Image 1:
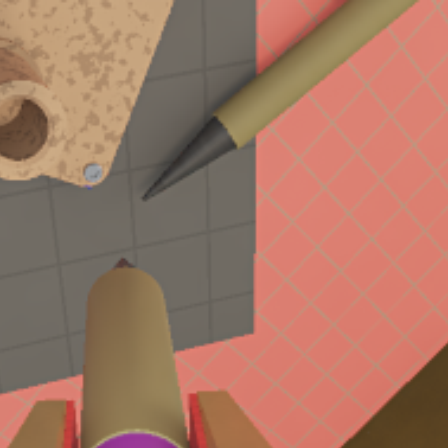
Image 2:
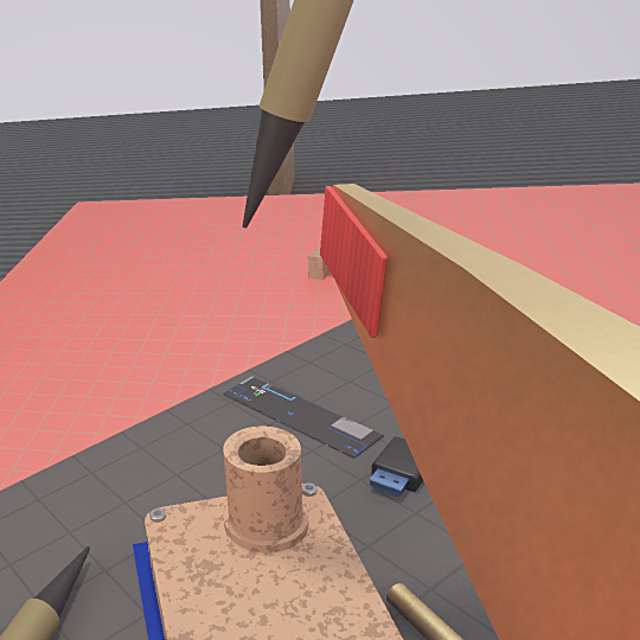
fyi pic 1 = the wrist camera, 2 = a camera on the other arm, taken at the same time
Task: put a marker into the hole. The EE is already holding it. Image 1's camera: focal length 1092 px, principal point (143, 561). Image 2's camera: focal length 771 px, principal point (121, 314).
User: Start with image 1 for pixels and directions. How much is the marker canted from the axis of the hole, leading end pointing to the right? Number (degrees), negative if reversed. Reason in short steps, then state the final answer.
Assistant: Leading end at (123, 261)
50 mm back along its center line: (127, 326)
If it were straight, that would be at (205, 372)
The difference has a component of 74.1 px to the left
At about 5.07 px/mm, that's 74.1 / 5.07 = 14.6 mm
Its tail end leans asin(14.6 / 50) = 17° that way, so its leading end points to the right
Final answer: 17
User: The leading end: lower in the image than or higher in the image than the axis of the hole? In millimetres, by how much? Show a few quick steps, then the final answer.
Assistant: Leading end at (123, 261), hole at (20, 131)
Gap along the axis ≈ 85.2 mm
Pushed straight in, it lands at (26, 130)
Its miss has a component of 0.2 px toward the top of the picture
Scale that way ≈ 3.63 px/mm
Offset = 0.2 / 3.63 = 0.1 mm
Final answer: Higher, 0.1 mm
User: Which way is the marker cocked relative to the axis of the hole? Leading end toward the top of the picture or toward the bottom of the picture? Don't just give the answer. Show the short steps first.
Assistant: Leading end at (123, 261)
50 mm back along its center line: (127, 326)
If it were straight, that would be at (205, 372)
The difference has a component of 50.4 px toward the top of the picture
At about 4.68 px/mm, that's 50.4 / 4.68 = 10.8 mm
Its tail end leans asin(10.8 / 50) = 12° that way, so its leading end points toward the bottom of the picture
Final answer: Down
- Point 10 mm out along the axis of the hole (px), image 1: (29, 144)
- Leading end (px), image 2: (244, 227)
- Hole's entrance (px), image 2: (261, 448)
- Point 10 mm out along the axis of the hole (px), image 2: (260, 425)
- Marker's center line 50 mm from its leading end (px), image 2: (300, 66)
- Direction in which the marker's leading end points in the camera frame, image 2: [-0.24, 0.85, 0.46]
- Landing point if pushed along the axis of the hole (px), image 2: (257, 450)
